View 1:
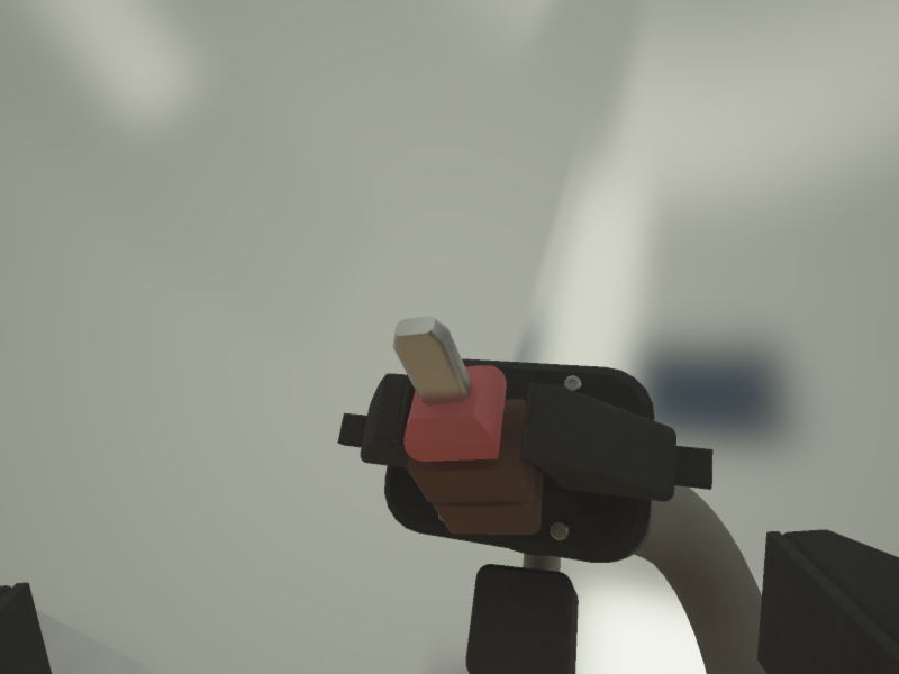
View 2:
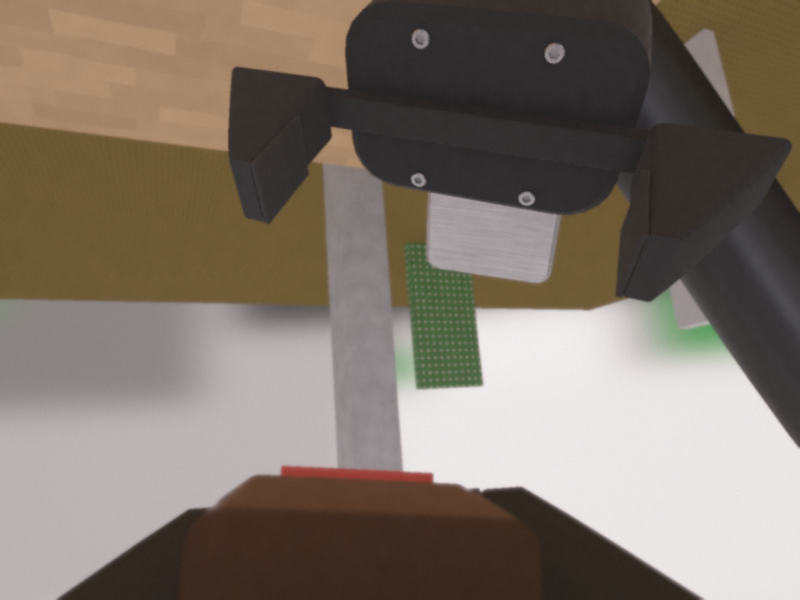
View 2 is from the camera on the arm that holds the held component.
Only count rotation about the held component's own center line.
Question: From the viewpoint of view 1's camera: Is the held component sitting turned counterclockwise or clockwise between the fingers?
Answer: Counterclockwise
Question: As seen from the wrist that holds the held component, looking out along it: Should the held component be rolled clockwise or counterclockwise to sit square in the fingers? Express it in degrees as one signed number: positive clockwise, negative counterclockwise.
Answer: -7
